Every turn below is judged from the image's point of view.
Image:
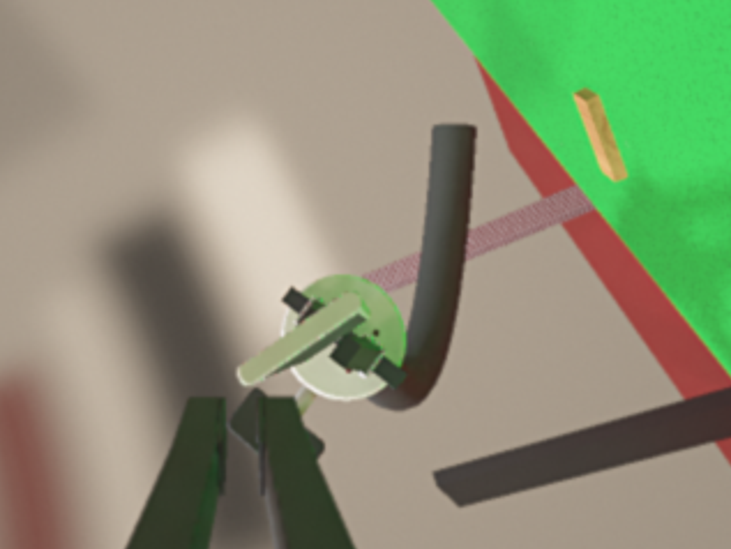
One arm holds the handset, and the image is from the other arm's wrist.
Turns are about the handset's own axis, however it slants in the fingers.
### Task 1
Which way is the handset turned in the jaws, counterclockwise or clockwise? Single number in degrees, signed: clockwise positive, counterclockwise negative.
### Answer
18
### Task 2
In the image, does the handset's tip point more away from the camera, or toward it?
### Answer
Toward
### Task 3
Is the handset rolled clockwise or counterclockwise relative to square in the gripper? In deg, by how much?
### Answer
Clockwise, 18°
